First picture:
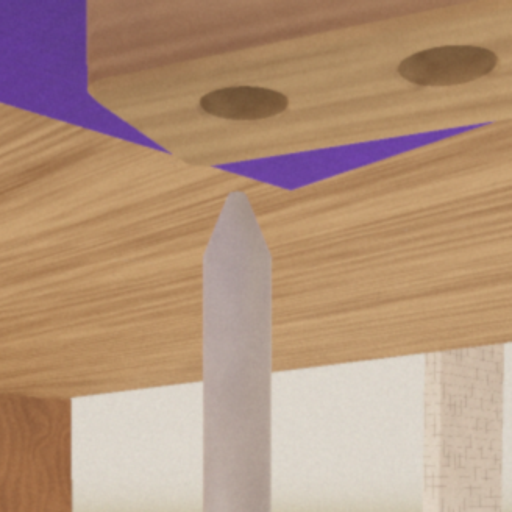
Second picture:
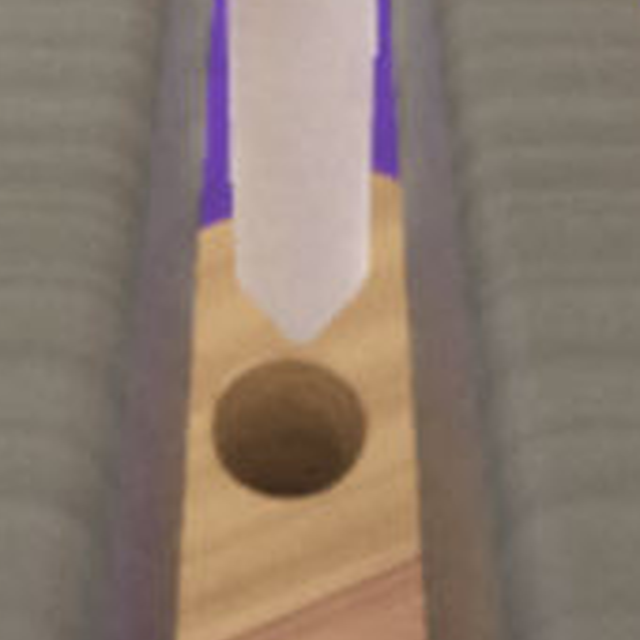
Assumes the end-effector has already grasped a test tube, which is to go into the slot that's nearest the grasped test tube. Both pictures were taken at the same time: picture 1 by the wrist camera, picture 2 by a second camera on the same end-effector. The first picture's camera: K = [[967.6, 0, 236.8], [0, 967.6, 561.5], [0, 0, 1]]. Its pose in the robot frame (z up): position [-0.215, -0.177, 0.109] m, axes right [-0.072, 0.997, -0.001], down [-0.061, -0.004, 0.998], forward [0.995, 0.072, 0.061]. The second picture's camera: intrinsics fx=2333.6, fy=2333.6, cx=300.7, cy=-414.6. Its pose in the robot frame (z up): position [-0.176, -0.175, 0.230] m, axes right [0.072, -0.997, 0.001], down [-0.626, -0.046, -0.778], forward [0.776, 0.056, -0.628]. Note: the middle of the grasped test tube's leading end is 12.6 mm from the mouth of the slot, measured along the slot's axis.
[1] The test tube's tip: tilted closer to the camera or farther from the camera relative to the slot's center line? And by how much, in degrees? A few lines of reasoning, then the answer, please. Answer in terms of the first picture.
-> Tip at (237, 194)
30 mm back along its center line: (237, 394)
If it were straight, that would be at (237, 394)
The difference has a component of 0.0 px closer to the camera
At about 0.73 px/mm, that's 0.0 / 0.73 = 0.0 mm
Its back end leans asin(0.0 / 30) = 0° that way
=> 0°

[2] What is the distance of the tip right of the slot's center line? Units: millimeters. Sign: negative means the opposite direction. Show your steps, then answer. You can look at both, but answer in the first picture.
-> Tip at (237, 194), slot at (244, 106)
Gap along the axis ≈ 12.6 mm
Pushed straight in, it lands at (237, 108)
Its miss has a component of 7.0 px left
Scale that way ≈ 6.66 px/mm
Offset = 7.0 / 6.66 = 1.1 mm
=> -1.1
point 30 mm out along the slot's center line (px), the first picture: (244, 309)
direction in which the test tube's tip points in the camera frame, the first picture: [0.00, -1.00, -0.06]
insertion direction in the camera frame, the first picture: [0.00, -1.00, -0.06]
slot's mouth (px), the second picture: (288, 423)
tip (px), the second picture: (301, 329)
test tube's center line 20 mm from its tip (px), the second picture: (301, 178)
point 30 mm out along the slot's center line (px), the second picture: (287, 208)
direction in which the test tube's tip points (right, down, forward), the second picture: [0.00, 0.78, 0.63]
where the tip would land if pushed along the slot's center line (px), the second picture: (301, 414)

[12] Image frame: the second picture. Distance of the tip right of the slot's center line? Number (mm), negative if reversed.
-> 1.0

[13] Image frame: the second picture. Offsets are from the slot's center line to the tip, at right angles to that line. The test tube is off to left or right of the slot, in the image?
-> Right
